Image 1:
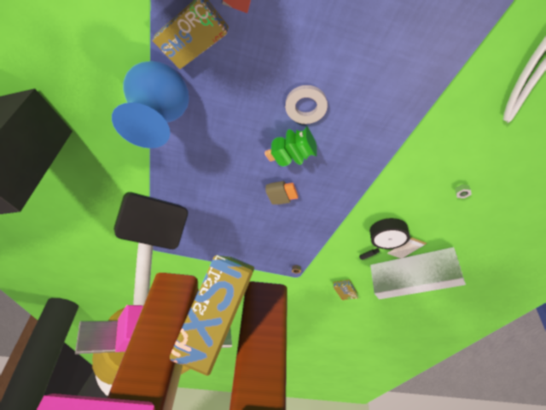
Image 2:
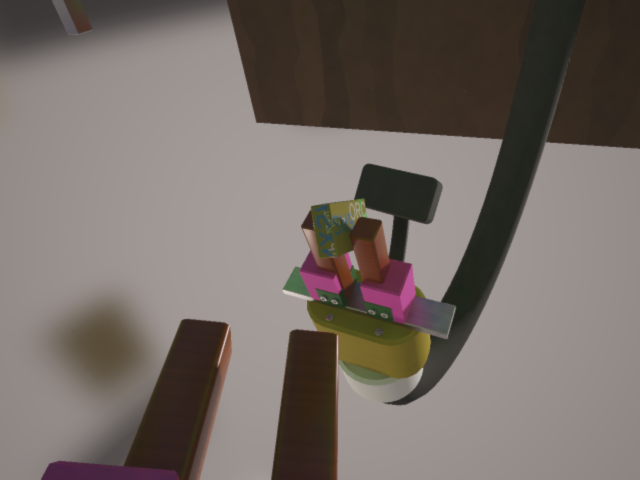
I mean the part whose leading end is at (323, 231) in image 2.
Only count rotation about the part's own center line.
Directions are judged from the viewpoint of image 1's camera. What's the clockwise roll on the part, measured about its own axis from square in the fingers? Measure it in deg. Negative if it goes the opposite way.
17

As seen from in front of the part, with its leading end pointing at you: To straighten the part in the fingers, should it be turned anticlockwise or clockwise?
clockwise

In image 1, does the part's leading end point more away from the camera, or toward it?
away

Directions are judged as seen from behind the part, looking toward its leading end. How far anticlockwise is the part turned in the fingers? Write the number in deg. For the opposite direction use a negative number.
-17

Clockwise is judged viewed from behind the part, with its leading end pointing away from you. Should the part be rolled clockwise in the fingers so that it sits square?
no
